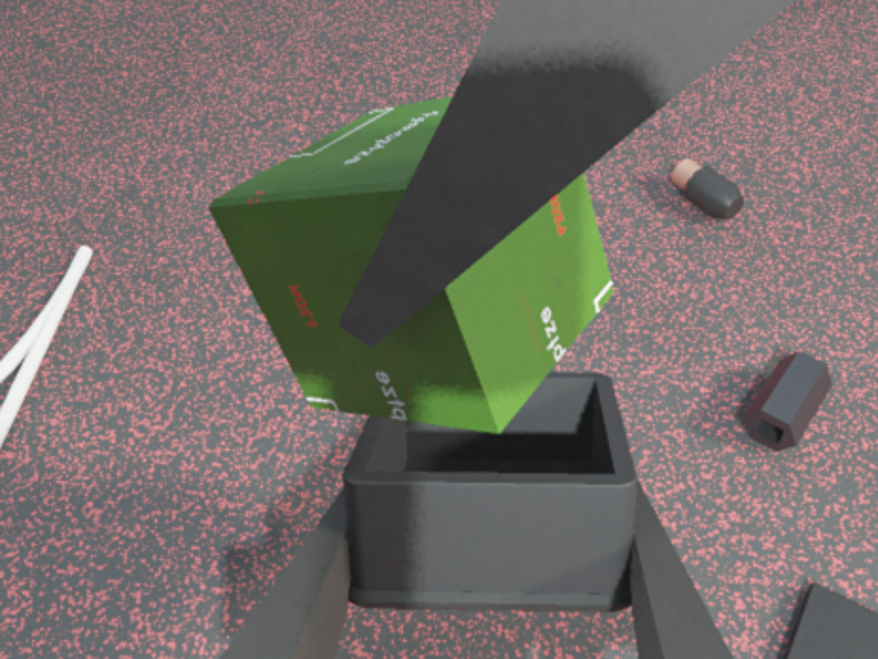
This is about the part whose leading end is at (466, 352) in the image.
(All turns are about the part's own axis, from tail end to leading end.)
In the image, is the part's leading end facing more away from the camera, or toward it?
Away
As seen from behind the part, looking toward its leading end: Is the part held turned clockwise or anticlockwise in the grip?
Clockwise
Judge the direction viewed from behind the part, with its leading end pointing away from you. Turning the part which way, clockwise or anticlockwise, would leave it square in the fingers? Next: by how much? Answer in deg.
22° anticlockwise
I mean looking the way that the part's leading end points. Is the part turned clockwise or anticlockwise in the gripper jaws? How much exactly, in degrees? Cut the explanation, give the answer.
22° clockwise
